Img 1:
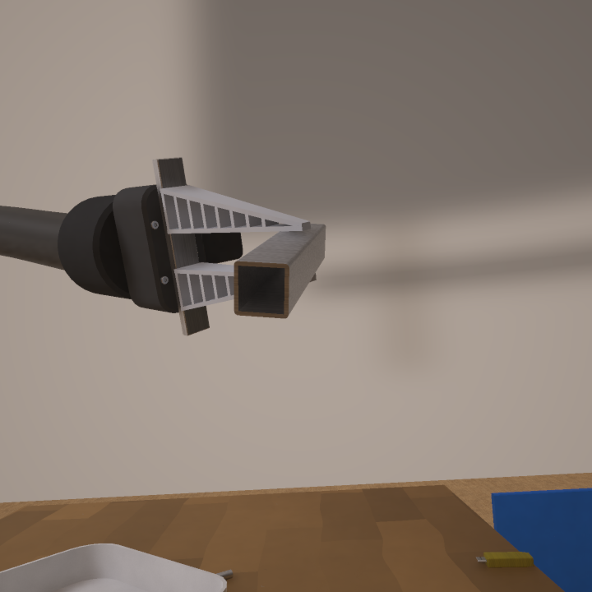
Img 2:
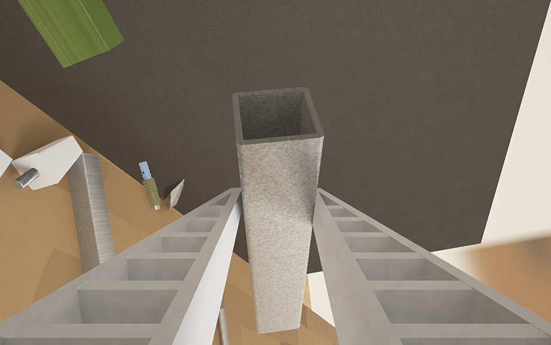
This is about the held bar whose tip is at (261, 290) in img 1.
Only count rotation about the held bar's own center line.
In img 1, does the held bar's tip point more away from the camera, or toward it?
Toward
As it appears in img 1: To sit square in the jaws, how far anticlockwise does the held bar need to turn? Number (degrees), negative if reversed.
8.0
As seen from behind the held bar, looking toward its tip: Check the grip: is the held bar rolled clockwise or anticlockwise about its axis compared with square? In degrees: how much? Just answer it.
Anticlockwise, 8.0°
